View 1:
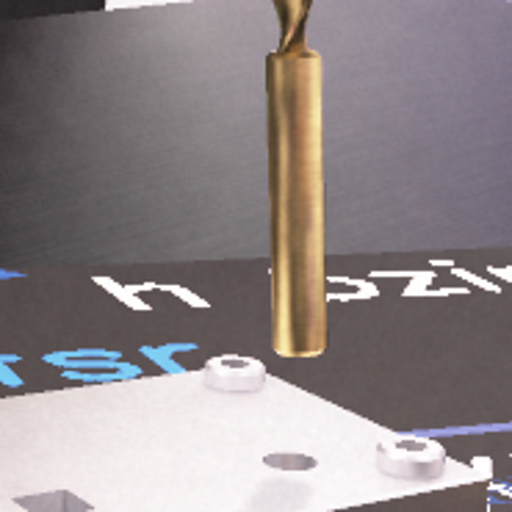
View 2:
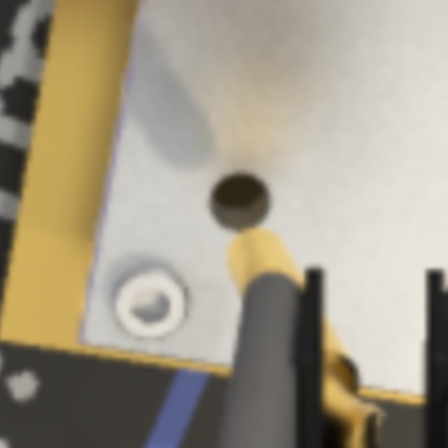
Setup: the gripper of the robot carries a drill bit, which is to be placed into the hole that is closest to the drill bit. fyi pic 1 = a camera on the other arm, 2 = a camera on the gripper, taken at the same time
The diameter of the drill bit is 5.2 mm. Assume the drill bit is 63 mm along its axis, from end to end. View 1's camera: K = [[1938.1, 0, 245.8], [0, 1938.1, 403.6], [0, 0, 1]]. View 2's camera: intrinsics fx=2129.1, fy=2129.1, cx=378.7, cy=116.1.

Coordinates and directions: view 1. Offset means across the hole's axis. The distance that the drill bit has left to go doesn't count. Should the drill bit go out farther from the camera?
No
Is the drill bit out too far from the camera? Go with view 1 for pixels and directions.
Yes
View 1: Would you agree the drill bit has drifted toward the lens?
No
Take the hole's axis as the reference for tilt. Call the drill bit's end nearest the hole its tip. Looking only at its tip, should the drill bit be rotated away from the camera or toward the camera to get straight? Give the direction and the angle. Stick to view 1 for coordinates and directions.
Away from the camera, 4.1°
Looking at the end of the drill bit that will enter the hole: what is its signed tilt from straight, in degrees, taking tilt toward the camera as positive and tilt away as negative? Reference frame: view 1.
4.1°
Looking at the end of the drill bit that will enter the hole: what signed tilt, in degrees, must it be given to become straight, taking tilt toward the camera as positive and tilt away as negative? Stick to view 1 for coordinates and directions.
-4.1°
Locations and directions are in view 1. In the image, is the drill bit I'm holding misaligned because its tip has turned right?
Yes
